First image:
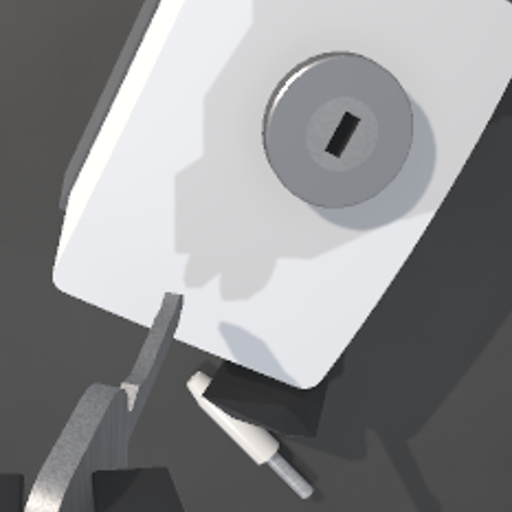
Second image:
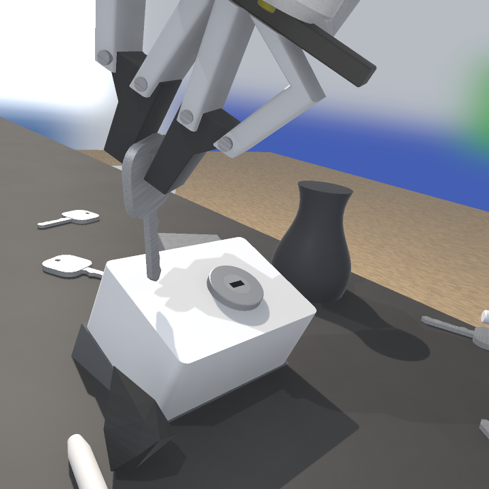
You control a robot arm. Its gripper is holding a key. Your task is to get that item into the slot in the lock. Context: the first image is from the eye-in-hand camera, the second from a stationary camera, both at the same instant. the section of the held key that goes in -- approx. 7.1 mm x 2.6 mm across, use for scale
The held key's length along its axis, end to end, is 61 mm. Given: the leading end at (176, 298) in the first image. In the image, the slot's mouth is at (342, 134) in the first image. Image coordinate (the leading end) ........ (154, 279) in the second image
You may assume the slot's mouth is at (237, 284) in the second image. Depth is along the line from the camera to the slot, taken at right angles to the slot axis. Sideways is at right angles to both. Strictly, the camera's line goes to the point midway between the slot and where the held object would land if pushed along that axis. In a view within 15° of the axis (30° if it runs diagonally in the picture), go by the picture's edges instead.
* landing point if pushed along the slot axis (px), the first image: (175, 292)
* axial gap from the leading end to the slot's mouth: 2.0 mm
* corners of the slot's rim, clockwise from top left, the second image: (229, 283), (240, 280), (245, 284), (233, 288)
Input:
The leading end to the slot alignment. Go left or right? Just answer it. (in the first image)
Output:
right
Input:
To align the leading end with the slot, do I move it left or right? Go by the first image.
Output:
right
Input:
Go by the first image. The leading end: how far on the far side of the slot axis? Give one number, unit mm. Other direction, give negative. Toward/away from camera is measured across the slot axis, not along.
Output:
+15.0
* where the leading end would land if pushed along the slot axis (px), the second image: (153, 283)
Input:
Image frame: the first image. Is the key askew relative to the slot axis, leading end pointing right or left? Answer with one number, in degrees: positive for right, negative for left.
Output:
+19
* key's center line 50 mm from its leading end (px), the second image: (148, 168)
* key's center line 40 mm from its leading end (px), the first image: (99, 465)
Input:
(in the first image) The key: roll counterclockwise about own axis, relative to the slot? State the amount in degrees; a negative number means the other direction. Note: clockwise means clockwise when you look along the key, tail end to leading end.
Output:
+25
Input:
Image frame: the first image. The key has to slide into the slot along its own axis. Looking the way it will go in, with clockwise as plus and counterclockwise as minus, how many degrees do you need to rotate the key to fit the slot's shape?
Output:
+25°
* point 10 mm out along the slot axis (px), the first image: (360, 153)
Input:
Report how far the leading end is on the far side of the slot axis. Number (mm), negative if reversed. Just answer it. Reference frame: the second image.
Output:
-23.2
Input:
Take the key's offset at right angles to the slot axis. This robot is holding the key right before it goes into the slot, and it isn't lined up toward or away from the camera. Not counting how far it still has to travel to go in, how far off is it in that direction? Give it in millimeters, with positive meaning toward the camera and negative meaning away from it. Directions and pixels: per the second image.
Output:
+23.2 mm
